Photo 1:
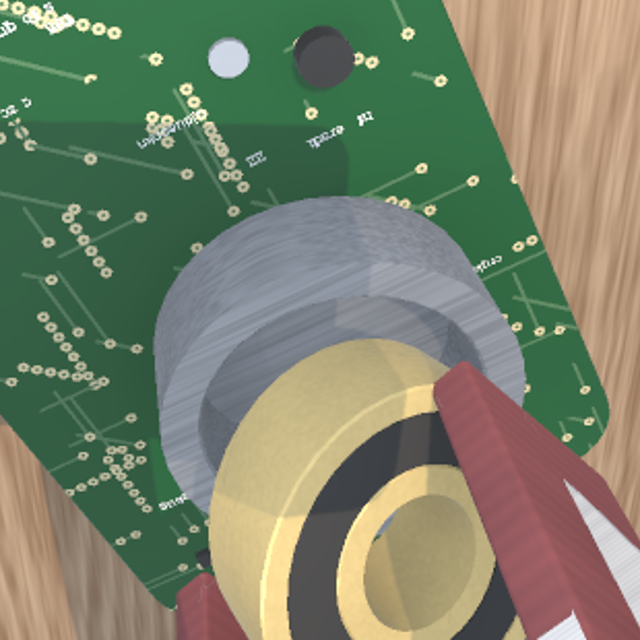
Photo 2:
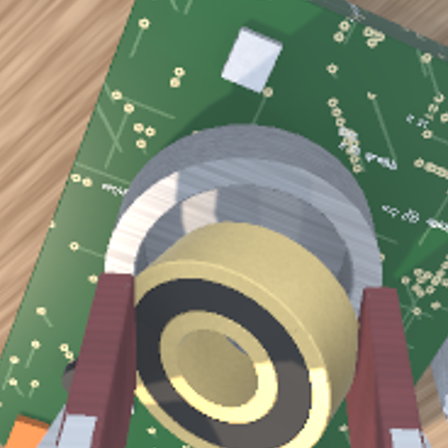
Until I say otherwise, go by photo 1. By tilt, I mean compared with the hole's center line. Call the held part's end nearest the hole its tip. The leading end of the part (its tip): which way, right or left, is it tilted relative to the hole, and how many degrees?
Left, 21.5°
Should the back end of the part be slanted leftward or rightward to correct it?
It should be slanted leftward.
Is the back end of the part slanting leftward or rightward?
It slants rightward.
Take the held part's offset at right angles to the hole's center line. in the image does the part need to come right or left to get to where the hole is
right
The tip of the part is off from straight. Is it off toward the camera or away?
away
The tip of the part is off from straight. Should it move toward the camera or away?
toward
